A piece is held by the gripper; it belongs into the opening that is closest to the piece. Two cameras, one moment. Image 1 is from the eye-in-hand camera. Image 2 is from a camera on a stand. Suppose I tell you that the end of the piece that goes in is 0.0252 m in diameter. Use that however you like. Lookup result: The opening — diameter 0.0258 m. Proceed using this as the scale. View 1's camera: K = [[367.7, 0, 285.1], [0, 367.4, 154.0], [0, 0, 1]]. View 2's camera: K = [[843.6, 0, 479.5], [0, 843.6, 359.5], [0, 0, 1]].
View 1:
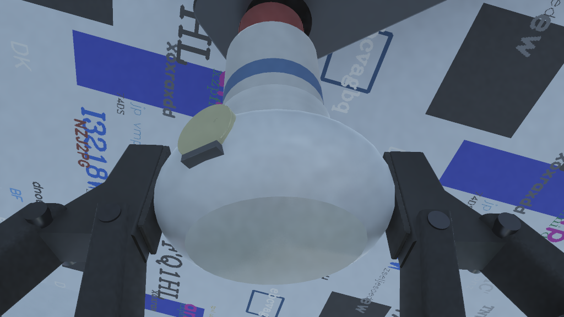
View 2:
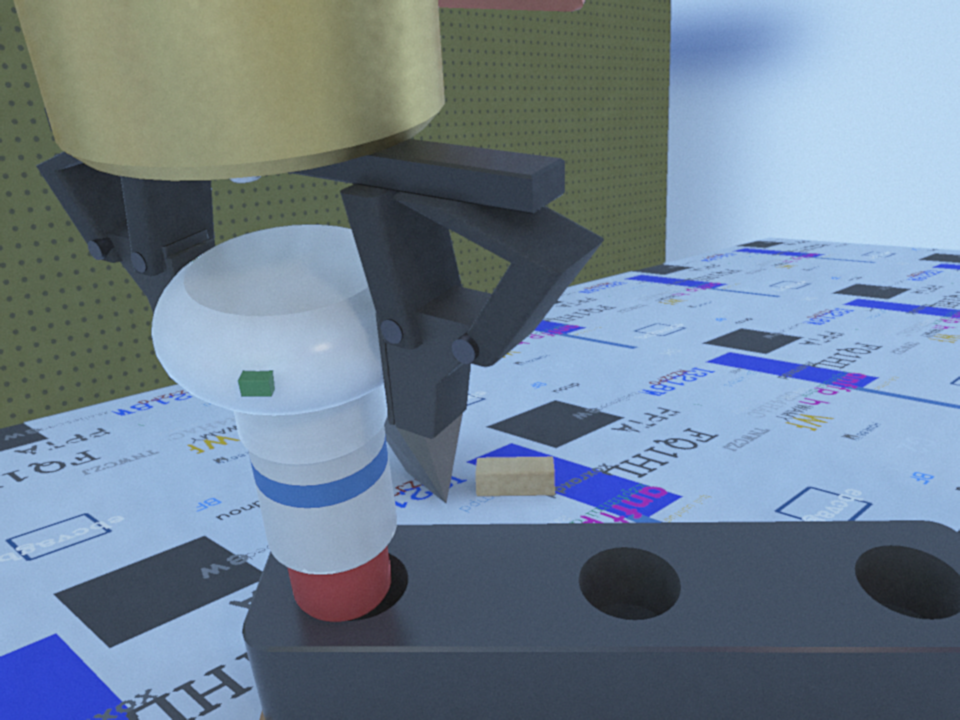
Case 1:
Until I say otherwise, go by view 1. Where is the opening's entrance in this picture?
(278, 23)
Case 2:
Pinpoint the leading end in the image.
(271, 32)
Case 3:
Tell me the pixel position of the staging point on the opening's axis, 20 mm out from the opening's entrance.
(277, 50)
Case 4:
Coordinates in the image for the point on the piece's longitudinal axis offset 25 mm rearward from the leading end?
(272, 70)
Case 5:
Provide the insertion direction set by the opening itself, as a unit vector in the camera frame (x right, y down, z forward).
[0.00, -0.72, 0.70]
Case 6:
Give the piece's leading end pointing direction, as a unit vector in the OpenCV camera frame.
[-0.04, -0.75, 0.67]
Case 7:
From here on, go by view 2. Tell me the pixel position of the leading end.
(342, 584)
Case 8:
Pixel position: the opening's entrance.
(359, 583)
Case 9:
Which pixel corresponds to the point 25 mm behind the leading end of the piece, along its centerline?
(330, 513)
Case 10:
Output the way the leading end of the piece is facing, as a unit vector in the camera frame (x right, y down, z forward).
[0.03, 0.84, 0.55]
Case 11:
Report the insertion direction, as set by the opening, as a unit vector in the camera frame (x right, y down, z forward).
[0.05, 0.87, 0.49]
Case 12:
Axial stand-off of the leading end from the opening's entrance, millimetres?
0.9 mm
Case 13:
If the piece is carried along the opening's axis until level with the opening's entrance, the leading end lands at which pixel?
(343, 586)
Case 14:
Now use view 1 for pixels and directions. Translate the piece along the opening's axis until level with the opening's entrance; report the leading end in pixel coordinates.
(271, 31)
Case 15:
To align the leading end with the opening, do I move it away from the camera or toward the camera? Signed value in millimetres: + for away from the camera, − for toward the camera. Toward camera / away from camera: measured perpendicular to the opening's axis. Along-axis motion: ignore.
-3.3
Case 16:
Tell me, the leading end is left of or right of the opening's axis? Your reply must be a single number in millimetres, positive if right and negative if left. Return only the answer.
-2.6
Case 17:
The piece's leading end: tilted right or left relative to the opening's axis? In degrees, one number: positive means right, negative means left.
-3
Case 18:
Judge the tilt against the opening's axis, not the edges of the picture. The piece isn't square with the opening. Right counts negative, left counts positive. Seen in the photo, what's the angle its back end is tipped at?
-3°
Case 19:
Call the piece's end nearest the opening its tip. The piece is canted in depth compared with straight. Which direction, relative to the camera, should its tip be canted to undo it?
Away from the camera
